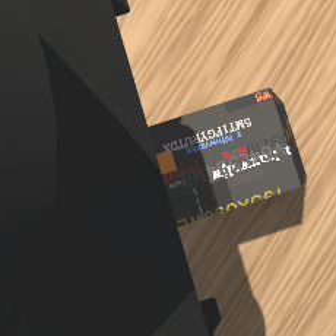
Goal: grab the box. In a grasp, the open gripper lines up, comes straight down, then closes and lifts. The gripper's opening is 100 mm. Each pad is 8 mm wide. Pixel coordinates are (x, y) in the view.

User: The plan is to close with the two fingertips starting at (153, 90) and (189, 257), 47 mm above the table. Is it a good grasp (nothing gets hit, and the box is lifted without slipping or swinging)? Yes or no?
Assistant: Yes
